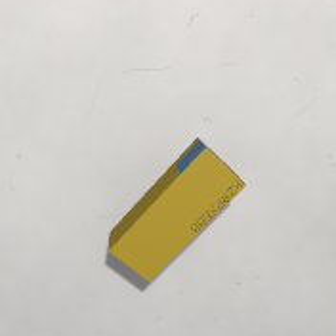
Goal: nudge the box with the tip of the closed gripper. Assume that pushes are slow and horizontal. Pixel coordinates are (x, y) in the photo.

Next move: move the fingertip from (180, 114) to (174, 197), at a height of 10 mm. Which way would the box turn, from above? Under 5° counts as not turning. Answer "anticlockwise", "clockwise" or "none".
clockwise
